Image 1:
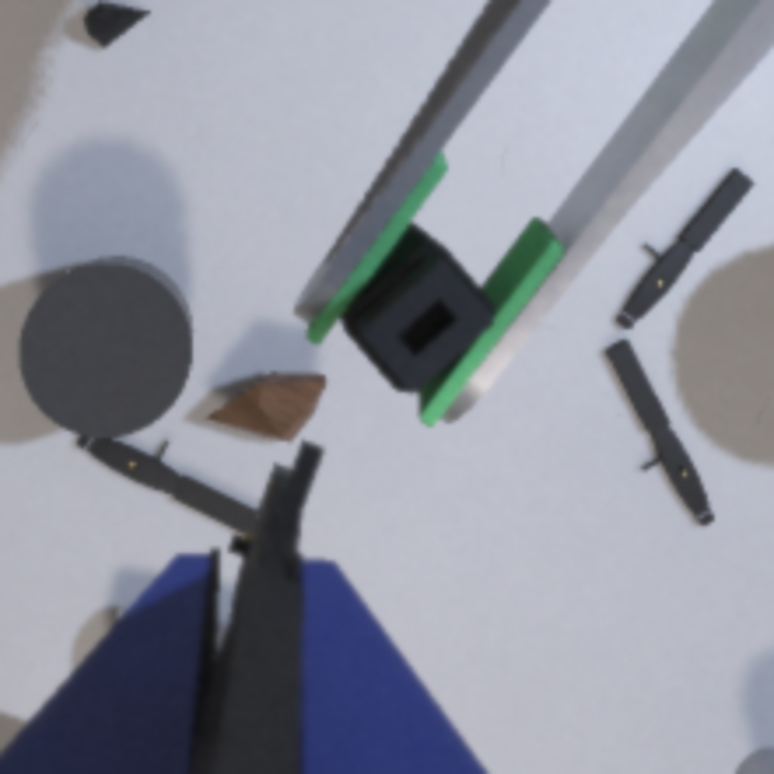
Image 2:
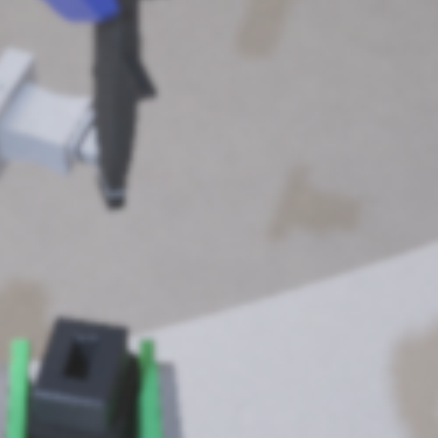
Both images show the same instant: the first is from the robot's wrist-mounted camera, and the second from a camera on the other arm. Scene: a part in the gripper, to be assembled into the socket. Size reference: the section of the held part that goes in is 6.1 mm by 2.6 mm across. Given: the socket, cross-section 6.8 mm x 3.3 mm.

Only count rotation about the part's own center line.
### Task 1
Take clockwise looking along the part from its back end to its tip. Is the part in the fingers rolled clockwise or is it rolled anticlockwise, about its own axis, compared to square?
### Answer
Clockwise
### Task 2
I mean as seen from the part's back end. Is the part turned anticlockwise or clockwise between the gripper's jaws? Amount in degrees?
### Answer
Clockwise, 17 degrees
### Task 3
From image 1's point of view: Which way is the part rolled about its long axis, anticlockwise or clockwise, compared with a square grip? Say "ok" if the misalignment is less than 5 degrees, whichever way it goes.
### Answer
Clockwise
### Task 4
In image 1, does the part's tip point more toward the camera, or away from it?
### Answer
Away
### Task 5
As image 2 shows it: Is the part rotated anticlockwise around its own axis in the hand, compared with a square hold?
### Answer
No
